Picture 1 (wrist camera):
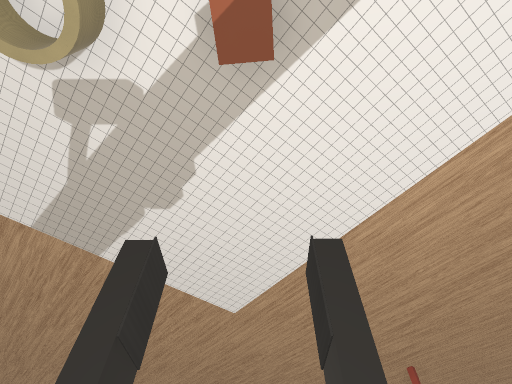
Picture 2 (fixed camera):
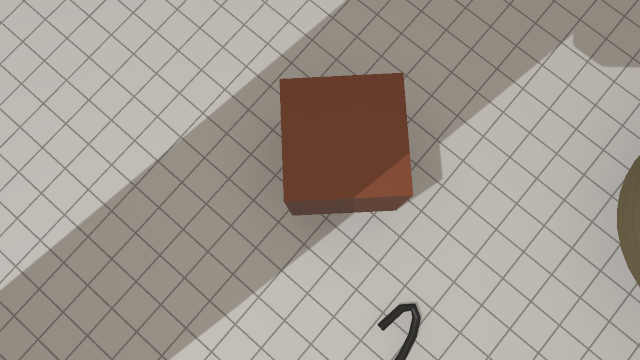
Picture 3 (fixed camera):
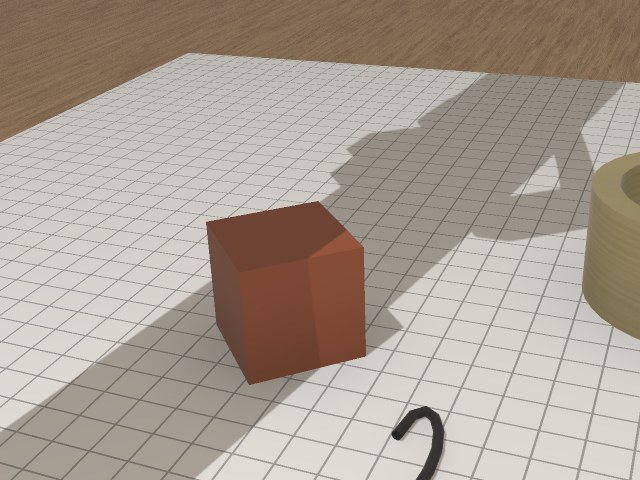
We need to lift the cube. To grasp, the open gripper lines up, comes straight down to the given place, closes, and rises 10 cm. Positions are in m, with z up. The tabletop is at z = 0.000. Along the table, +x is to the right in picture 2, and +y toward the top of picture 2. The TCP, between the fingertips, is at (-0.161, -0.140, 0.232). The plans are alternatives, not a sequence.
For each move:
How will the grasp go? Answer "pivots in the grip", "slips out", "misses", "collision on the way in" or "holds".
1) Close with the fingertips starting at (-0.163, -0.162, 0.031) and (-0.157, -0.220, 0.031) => holds
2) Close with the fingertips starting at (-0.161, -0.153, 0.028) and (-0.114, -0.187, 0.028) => slips out
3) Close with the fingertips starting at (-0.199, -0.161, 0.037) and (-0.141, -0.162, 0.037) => collision on the way in
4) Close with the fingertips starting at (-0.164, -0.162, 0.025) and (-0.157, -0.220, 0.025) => holds
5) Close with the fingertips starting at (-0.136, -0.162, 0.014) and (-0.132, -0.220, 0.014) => holds
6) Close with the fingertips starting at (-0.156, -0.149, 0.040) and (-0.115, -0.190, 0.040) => slips out
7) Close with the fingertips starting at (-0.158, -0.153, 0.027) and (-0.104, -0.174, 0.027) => slips out
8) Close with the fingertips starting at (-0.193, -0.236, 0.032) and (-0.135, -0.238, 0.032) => misses
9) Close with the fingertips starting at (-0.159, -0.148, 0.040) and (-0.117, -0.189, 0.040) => slips out
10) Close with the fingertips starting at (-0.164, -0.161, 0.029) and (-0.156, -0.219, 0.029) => holds
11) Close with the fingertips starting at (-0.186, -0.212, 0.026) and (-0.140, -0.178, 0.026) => collision on the way in
